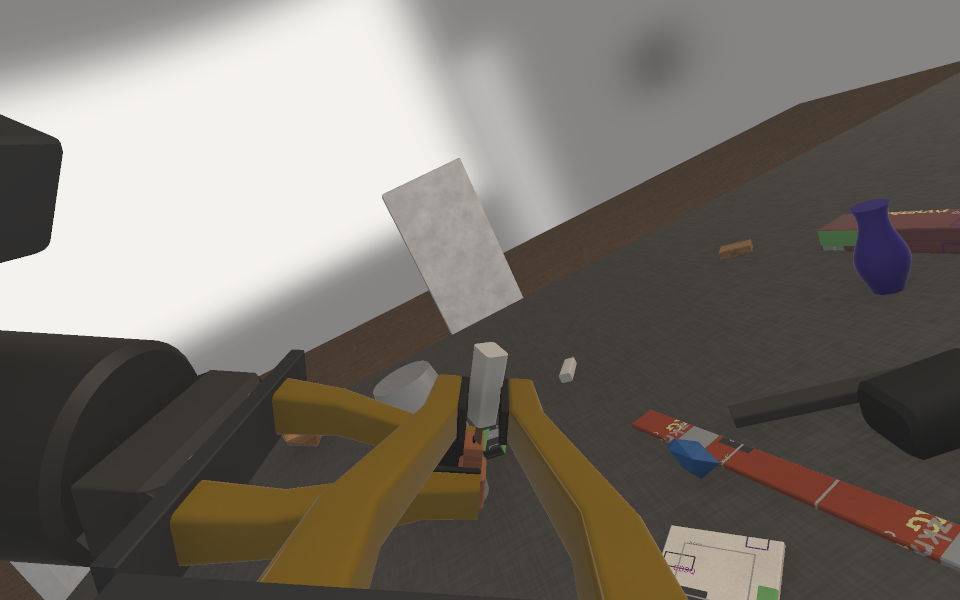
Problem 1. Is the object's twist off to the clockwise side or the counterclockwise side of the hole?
counterclockwise
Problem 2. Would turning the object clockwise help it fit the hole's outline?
Yes.
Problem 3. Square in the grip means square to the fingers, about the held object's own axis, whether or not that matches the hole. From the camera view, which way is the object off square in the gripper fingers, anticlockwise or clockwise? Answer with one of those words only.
anticlockwise
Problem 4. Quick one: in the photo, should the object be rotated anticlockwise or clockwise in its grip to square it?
It should be rotated clockwise in its grip.
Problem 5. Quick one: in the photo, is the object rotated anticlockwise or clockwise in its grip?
It's rotated anticlockwise in its grip.
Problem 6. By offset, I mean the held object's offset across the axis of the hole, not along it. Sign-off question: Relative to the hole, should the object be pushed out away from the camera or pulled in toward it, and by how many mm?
Out away from the camera, 1 mm
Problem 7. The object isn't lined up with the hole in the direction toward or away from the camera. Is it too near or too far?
Too near
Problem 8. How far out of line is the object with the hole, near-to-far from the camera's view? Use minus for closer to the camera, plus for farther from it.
-1 mm
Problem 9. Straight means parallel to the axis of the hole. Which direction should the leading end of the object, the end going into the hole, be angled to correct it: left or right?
right
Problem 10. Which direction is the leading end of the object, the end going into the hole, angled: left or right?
left
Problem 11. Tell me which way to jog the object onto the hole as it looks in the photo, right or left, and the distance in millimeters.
Left, 1 millimeter
